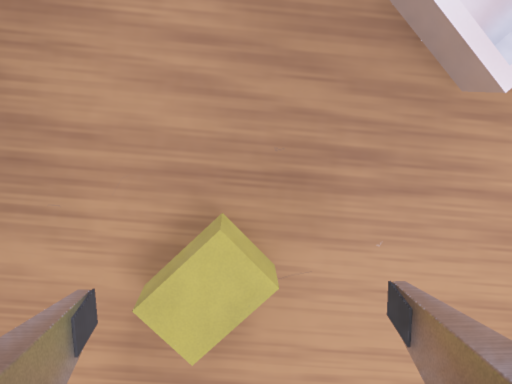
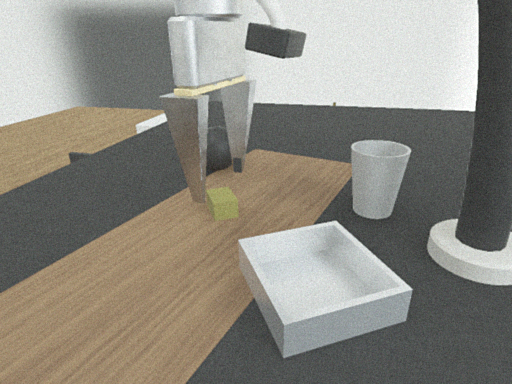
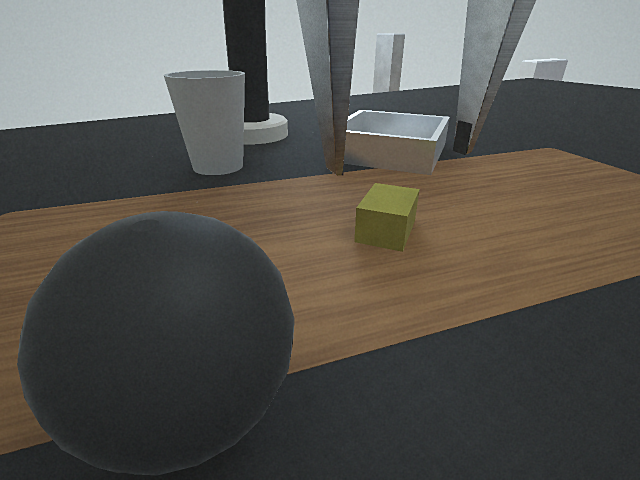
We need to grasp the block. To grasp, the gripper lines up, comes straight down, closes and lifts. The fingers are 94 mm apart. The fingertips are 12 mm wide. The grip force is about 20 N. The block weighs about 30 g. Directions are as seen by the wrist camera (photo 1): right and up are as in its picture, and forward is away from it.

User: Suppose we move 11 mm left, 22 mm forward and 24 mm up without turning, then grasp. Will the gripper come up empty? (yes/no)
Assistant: yes

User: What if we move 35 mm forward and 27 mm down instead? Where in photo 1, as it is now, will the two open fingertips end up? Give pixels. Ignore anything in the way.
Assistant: (125, 354) and (363, 346)

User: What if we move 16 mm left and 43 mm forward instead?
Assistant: (91, 281) and (320, 275)

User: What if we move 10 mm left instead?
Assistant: (64, 305) and (355, 297)

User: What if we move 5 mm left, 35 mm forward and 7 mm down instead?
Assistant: (113, 303) and (352, 296)

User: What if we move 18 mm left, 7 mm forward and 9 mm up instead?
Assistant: (49, 273) and (329, 266)
